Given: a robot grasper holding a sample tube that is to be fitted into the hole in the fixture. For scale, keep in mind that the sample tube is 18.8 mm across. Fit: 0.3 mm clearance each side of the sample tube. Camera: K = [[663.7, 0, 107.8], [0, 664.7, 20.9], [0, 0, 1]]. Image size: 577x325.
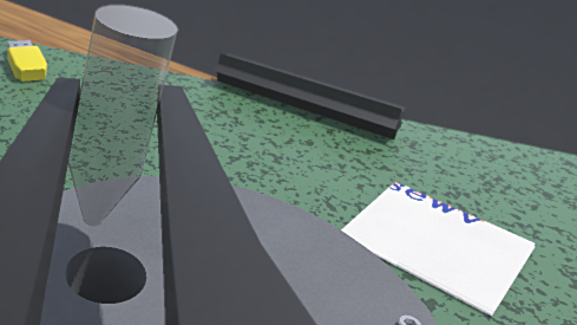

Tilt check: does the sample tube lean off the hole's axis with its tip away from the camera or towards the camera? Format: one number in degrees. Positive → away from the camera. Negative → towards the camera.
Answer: 1
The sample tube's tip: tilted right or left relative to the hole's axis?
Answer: left
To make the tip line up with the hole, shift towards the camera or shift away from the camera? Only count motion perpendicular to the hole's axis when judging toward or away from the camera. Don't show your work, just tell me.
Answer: towards
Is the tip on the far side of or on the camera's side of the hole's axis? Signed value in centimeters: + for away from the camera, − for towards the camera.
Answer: 1.30
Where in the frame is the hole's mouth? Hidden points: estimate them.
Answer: (106, 273)
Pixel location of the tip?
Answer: (92, 220)
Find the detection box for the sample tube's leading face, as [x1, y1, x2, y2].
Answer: [83, 214, 101, 226]
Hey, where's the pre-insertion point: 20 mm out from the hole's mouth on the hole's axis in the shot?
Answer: (110, 202)
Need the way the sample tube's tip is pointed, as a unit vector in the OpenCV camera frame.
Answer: [-0.19, 0.92, 0.35]
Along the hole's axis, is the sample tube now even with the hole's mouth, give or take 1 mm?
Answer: no
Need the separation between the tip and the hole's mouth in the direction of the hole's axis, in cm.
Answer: 0.51 cm
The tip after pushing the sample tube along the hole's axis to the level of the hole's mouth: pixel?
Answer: (91, 236)
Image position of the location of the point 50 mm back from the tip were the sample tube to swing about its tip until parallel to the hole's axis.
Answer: (102, 36)
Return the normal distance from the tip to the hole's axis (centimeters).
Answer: 1.37 cm
